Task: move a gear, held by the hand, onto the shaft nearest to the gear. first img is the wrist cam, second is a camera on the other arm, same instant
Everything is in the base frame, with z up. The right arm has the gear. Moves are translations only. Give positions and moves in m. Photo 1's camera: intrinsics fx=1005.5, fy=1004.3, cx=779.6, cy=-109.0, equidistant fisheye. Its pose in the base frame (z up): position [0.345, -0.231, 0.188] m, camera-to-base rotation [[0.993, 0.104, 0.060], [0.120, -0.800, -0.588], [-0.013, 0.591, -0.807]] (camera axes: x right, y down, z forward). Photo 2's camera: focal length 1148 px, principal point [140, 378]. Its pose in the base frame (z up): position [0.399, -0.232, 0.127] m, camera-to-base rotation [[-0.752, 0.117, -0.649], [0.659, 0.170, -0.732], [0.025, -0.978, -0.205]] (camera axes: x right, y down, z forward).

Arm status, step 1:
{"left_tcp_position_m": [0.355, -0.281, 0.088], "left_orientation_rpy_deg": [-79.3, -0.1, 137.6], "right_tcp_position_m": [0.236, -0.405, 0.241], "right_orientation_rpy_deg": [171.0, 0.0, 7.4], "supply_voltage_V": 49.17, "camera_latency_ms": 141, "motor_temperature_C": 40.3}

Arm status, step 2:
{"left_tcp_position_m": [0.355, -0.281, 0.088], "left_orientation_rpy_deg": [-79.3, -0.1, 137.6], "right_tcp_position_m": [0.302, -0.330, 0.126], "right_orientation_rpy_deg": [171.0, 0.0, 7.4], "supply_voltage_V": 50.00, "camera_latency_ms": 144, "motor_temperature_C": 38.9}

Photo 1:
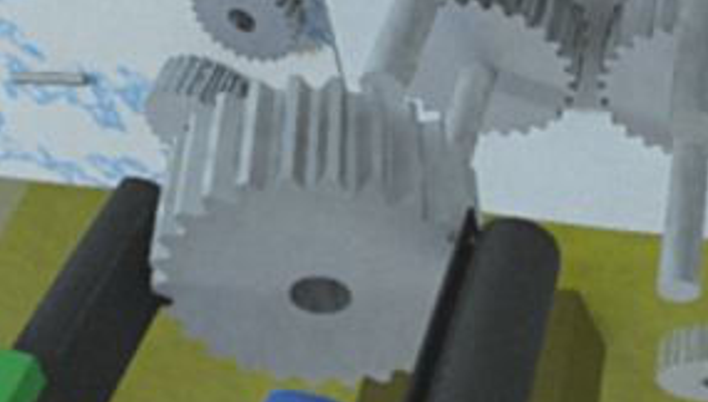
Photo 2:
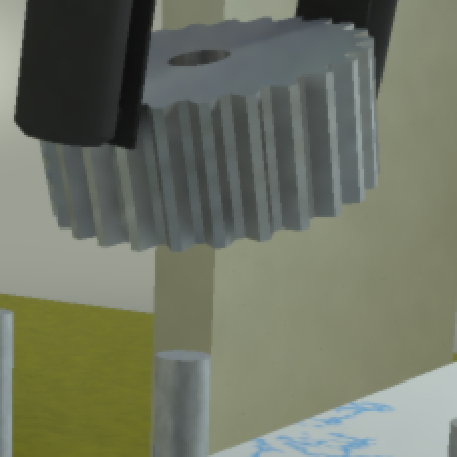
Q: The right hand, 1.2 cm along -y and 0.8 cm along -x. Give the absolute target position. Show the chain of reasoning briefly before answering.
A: Now at [0.302, -0.330, 0.126]
Move by [-0.008, -0.012, 0.000]
x: 0.302 - 0.008 = 0.294
y: -0.330 - 0.012 = -0.342
z: 0.126 + 0.000 = 0.126
So: [0.294, -0.342, 0.126]
